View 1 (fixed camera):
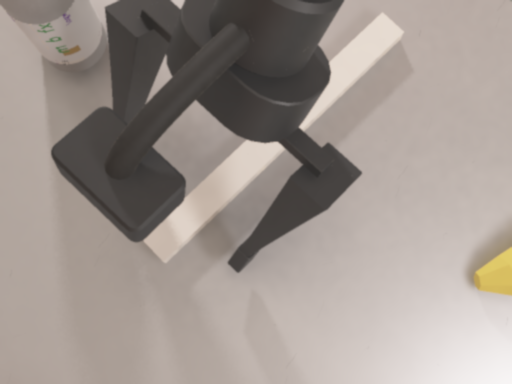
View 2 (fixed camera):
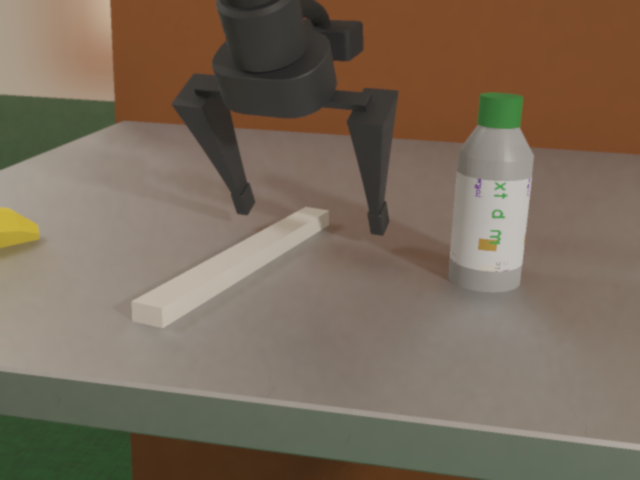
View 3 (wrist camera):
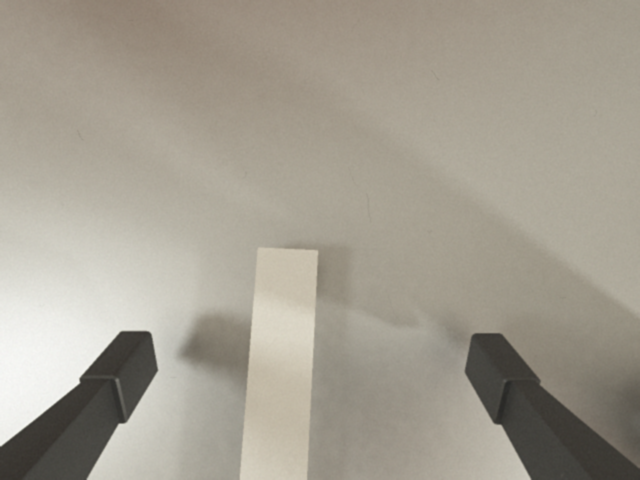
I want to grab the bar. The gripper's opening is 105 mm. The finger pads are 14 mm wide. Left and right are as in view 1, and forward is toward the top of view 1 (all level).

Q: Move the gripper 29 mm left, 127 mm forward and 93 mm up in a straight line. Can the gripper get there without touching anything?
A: No.
